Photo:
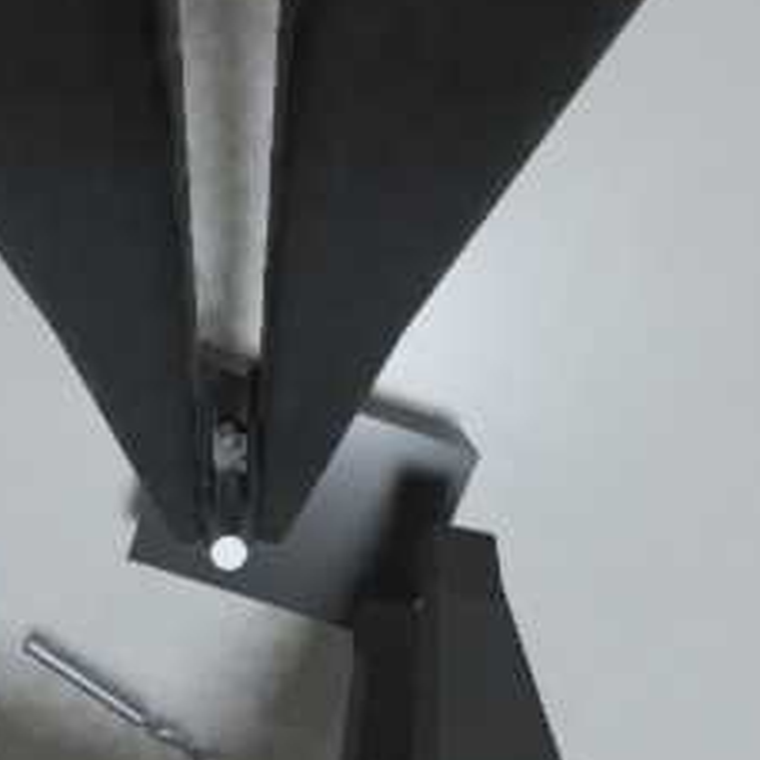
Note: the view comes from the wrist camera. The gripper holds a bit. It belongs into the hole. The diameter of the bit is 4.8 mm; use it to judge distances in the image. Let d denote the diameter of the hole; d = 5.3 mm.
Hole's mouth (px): (229, 429)
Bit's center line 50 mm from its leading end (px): (229, 513)
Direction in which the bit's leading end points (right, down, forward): [0.00, -0.24, 0.97]
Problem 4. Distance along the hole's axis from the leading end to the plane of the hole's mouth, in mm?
Unclear from nearly end-on: probably 0 to 12 mm. A look from the side would help.
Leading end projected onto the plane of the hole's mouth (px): (229, 428)
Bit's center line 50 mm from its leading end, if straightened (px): (218, 532)
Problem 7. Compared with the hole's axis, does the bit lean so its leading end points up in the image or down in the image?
Down
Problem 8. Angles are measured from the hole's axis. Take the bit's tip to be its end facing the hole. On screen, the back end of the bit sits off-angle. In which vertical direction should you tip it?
Down
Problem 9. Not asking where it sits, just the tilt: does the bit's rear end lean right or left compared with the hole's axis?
Right
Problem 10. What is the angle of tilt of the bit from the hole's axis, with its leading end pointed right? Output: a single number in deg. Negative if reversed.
-2
